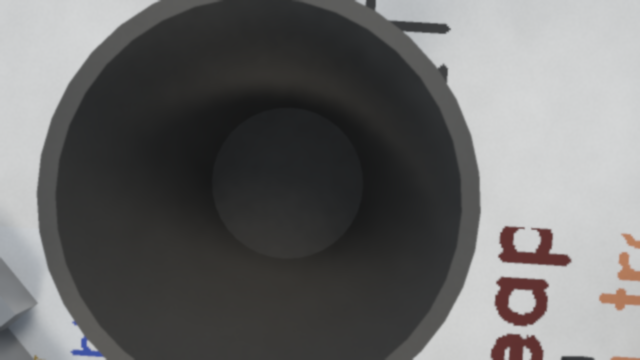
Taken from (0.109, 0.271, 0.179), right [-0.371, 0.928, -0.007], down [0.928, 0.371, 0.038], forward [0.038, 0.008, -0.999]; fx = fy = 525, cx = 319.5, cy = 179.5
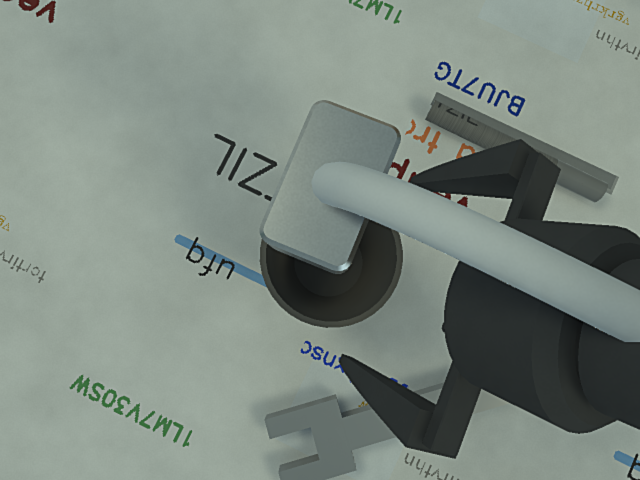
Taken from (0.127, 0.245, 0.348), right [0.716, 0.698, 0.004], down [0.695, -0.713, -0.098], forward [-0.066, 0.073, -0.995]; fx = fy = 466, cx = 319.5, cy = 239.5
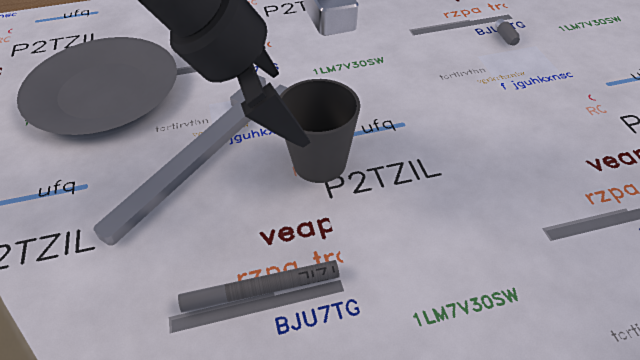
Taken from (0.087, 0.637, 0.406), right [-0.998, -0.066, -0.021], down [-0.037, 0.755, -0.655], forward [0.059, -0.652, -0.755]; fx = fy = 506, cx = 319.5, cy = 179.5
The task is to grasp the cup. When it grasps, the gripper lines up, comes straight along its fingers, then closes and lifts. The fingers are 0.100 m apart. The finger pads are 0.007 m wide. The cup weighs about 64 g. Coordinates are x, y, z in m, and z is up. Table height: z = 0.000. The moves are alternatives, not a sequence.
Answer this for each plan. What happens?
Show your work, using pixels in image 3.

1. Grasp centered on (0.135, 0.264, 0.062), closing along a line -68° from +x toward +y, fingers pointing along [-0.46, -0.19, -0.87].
Open fingertips: (290, 91) and (319, 155)
Their height above the table: 0.062 m
Way in: clear.
The fingers overlap it by 0.026 m from their tips.
Width at the pads: 0.072 m
Once gripped, the pads press on it about 25° from head-on.
Weight: about 64 g
Center of mass: (319, 137)
The pads can hold that.
Answer: It's held firmly, and lifts cleanly.

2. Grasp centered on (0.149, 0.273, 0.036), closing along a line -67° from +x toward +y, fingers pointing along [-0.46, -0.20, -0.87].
Open fingertips: (277, 114) and (305, 179)
Their height above the table: 0.036 m
Way in: clear.
The fingers overlap it by 0.018 m from their tips.
They meet a corner or a slope.
That's too steep for friction to hold.
Answer: It slips out as the fingers close.

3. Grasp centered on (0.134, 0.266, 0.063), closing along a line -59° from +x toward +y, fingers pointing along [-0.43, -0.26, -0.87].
Open fingertips: (283, 93) and (328, 154)
Their height above the table: 0.063 m
Way in: clear.
The fingers overlap it by 0.024 m from their tips.
Width at the pads: 0.073 m
Once gripped, the pads press on it about 25° from head-on.
Weight: about 64 g
Center of mass: (319, 137)
The pads can hold that.
Answer: It's held firmly, and lifts cleanly.
